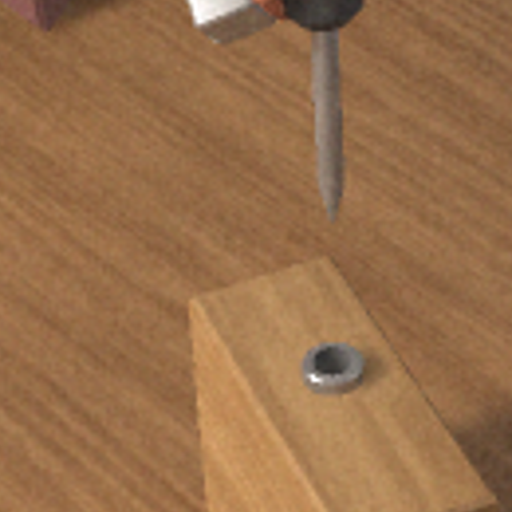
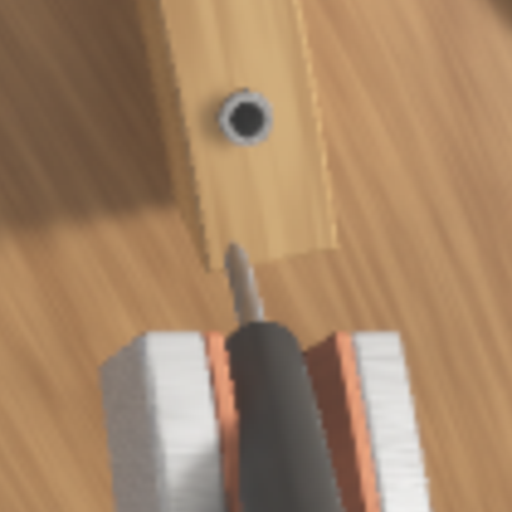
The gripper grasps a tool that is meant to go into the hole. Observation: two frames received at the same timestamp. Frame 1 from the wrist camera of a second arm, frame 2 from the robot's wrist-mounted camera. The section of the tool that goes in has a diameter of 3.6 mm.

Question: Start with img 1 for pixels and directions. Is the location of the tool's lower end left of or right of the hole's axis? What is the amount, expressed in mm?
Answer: right, 0.6 mm
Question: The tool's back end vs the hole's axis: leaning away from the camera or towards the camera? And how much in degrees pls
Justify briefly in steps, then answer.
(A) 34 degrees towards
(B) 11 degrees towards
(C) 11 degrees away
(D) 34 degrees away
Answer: If it were straight, the tool would be seen about 51° from end-on
It's seen about 62° from end-on
Its back end leans 62 - 51 = 11° away from the camera, so its tip points towards the camera
Final answer: C
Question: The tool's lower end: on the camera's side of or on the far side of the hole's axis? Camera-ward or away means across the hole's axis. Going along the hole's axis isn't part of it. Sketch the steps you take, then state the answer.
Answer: Img 1: tip at [333, 221], hole at [332, 361]
Img 2: tip at [231, 241], hole at [247, 119]
Let g be the gap along the axis, d the offset away from img 1's camera, and s the offset to the right in img 1
s ≈ 0.6 mm
In img 1 it looks 19.0 mm out along the axis: 0.74 g + 0.68 d = 19.0
In img 2 it looks 13.9 mm across the axis (down is positive): 0.83 d + 0.56 s = 13.9
Solving: g = 10.7 mm, d = 16.3 mm
Final answer: far side
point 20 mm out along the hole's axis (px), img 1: [329, 246]
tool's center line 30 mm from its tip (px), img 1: [323, 11]
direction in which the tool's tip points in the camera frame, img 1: [0.08, 0.76, 0.65]
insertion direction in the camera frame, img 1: [0.07, 0.61, 0.79]
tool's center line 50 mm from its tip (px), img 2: [280, 452]
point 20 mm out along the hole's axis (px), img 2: [272, 147]
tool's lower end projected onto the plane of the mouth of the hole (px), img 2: [220, 221]
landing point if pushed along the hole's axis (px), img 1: [334, 281]
